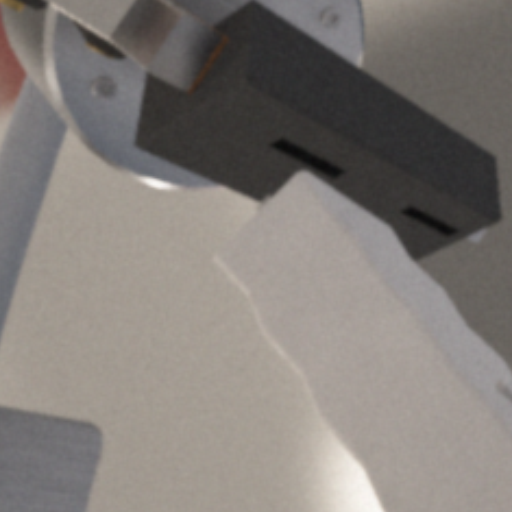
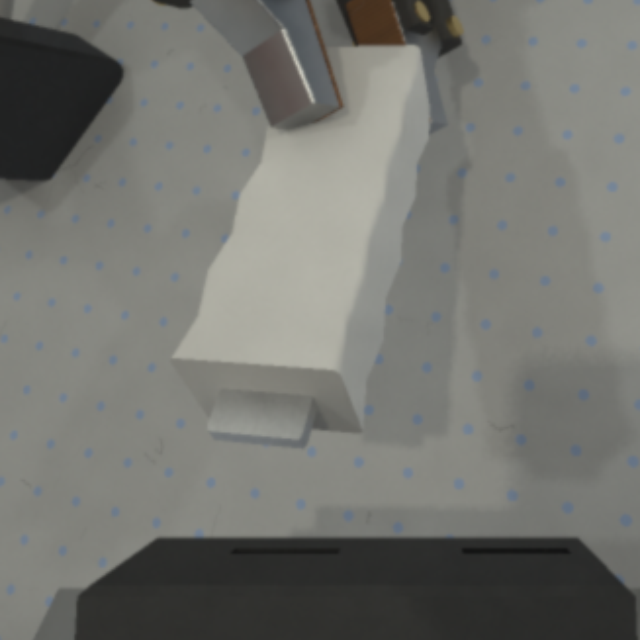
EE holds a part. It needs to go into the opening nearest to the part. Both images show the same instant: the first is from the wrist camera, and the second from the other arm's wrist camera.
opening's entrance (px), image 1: [309, 158]
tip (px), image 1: [290, 217]
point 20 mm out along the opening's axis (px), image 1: [304, 265]
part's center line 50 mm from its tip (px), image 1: [473, 457]
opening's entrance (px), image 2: [285, 551]
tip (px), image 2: [255, 439]
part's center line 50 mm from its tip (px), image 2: [338, 177]
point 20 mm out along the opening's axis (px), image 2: [289, 394]
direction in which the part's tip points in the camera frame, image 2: [-0.17, 0.76, -0.63]
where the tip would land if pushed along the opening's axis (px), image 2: [252, 548]
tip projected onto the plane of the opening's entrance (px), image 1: [294, 143]
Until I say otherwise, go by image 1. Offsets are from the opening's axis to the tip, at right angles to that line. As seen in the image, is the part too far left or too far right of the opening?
Too far left
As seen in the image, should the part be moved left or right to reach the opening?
Right
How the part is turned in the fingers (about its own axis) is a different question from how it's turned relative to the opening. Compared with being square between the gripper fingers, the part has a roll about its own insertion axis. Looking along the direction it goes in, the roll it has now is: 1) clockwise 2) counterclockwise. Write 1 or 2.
2
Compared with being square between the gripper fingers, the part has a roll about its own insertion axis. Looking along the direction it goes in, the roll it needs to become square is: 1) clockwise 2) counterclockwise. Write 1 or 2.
1
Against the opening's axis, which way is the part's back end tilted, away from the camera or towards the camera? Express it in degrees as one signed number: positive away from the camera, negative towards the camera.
-18
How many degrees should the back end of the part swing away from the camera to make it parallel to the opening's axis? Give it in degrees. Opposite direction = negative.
18
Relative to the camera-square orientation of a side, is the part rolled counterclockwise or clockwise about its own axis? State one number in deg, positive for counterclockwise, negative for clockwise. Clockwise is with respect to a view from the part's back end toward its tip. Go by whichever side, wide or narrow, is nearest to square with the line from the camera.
15
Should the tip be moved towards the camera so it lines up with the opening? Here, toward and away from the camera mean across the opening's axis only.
no
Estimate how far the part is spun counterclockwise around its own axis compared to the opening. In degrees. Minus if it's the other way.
-11
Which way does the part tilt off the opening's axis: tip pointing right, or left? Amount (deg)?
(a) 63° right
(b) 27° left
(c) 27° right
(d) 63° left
b
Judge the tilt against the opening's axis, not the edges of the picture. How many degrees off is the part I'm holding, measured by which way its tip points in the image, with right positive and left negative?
-27°
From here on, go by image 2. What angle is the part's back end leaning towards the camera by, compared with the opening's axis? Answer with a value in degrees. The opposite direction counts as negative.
-29
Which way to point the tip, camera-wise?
Away from the camera.
